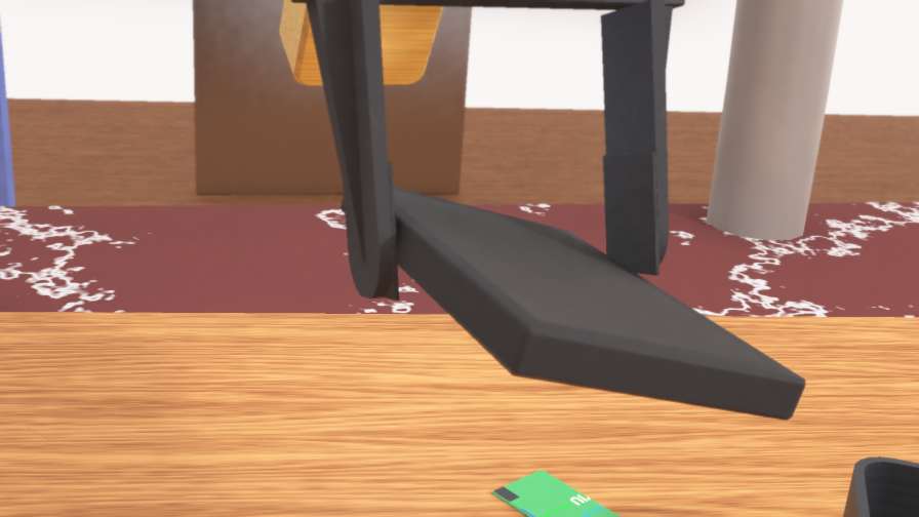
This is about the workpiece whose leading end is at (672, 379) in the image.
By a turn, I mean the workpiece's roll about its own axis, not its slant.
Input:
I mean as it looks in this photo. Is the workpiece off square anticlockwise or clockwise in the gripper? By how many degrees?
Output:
Clockwise, 16°
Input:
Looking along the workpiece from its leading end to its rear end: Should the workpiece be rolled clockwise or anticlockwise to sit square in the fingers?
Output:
Anticlockwise
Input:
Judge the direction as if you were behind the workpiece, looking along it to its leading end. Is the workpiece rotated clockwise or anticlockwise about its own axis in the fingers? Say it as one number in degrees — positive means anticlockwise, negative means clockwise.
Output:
16
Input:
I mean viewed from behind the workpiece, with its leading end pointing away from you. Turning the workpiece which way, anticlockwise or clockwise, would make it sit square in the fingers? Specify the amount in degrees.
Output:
Clockwise, 16°
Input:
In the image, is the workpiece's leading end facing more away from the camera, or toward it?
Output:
Toward
